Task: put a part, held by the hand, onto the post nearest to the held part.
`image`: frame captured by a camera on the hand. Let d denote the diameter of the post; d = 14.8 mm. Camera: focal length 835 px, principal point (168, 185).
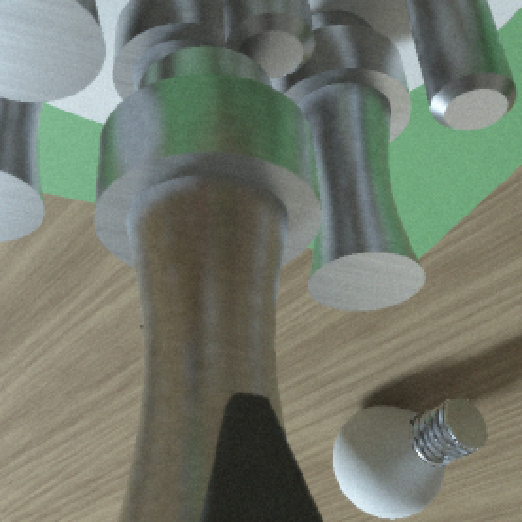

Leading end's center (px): (204, 95)
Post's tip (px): (270, 55)
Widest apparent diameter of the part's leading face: 135 px
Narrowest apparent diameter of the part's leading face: 93 px
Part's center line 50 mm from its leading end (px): (210, 382)
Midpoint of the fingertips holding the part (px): (213, 448)
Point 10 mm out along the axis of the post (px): (274, 99)
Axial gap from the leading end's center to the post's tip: 6.0 mm
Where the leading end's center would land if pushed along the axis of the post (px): (204, 69)
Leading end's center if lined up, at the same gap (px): (272, 81)
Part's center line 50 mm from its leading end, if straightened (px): (210, 382)
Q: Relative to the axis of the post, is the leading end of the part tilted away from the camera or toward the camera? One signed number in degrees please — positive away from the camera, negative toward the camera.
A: 0
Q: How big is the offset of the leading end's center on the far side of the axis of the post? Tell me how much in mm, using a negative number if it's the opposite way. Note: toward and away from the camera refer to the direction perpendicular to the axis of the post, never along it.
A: 2.2
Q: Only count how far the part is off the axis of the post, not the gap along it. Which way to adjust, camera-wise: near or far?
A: Near.
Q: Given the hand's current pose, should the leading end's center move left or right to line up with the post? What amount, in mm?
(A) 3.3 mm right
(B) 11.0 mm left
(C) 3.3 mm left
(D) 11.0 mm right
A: D
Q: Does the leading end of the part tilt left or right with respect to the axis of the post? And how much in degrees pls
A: 0°
